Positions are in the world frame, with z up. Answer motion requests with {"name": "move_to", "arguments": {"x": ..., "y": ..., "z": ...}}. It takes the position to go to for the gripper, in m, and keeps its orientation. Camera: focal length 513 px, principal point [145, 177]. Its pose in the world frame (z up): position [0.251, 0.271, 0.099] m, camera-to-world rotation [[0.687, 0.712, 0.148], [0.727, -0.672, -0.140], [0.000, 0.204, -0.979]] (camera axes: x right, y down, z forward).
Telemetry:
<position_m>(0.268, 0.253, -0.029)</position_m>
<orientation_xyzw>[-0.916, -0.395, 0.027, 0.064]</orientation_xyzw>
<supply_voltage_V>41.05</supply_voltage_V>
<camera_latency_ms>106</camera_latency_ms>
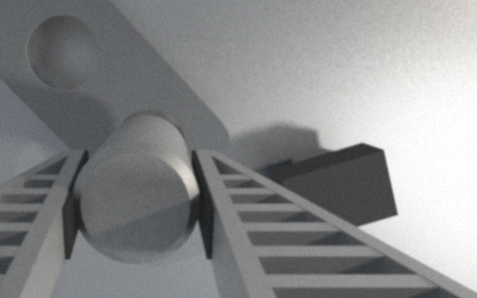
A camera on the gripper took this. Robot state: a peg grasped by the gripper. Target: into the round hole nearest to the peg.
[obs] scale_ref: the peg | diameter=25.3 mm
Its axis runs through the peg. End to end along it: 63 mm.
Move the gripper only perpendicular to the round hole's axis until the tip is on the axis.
{"name": "move_to", "arguments": {"x": 0.269, "y": 0.254, "z": -0.029}}
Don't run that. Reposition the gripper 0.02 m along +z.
{"name": "move_to", "arguments": {"x": 0.268, "y": 0.253, "z": -0.009}}
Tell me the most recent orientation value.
[-0.916, -0.395, 0.027, 0.064]
